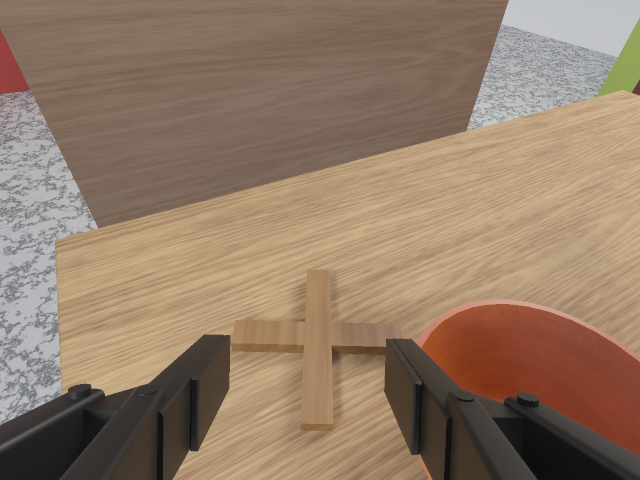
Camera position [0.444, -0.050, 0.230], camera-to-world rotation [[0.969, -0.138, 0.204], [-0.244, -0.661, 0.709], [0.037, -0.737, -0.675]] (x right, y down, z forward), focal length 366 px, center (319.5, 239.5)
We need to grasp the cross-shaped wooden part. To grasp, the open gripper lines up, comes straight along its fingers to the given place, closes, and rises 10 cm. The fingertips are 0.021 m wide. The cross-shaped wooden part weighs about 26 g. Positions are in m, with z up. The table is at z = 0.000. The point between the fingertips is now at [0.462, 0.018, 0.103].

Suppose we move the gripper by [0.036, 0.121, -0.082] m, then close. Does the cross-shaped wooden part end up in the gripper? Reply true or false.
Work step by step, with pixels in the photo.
Open fingertips: [279, 266] and [354, 268]
Their height above the table: 0.021 m
Way in: clear.
Between the pads: nothing. They close 0.004 m to the side of it.
Answer: false
